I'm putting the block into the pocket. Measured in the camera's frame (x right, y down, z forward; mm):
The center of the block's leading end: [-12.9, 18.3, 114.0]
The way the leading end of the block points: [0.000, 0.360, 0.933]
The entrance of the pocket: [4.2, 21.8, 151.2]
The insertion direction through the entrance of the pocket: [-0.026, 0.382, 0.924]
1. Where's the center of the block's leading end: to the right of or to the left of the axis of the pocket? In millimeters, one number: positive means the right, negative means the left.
-18.1
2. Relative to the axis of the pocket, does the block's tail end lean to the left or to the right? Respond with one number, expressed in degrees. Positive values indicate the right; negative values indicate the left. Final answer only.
-2
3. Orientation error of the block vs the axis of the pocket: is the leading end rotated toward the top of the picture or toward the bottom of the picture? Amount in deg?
Up, 1°
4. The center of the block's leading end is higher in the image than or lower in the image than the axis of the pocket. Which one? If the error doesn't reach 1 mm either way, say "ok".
Lower
